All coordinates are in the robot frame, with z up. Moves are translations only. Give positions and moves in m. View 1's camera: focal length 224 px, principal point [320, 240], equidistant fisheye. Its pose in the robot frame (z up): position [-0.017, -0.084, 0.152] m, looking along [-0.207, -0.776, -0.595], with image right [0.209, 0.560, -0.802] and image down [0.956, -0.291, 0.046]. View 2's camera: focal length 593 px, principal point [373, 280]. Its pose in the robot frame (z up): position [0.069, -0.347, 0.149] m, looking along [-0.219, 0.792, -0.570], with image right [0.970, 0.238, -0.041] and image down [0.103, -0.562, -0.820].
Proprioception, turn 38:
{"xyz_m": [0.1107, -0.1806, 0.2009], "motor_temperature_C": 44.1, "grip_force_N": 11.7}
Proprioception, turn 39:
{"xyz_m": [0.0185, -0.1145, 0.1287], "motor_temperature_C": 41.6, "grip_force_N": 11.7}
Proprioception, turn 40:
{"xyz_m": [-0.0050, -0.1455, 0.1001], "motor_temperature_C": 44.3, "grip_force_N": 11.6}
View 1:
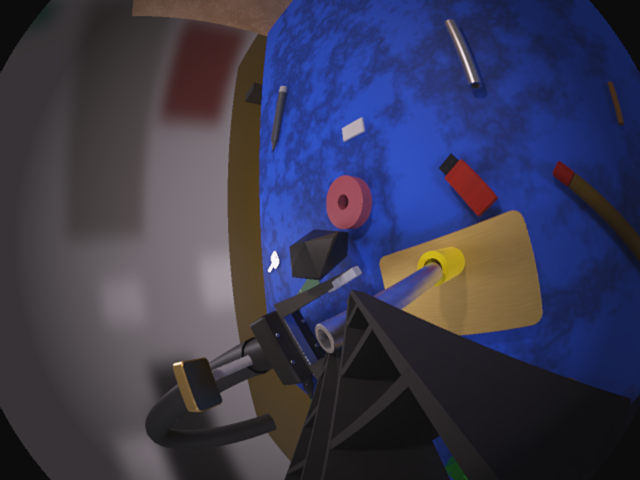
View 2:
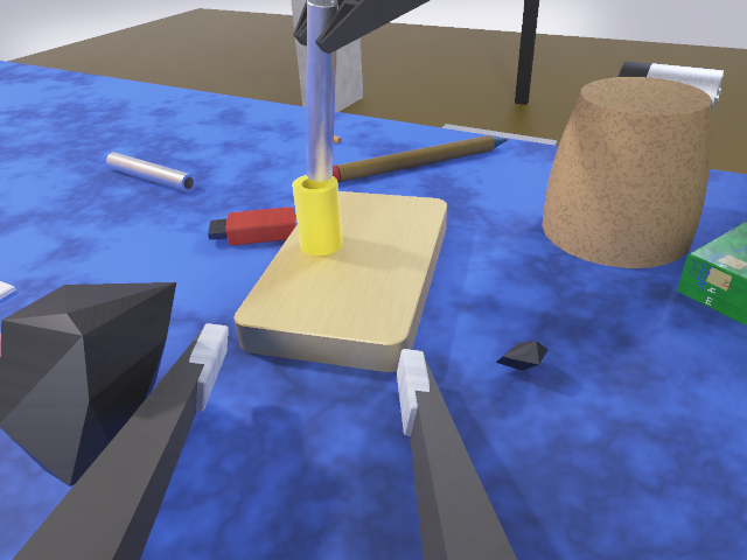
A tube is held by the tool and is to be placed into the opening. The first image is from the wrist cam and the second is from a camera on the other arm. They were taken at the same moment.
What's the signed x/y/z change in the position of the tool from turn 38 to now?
[-0.1157, 0.0351, -0.1008]
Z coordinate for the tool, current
0.1001
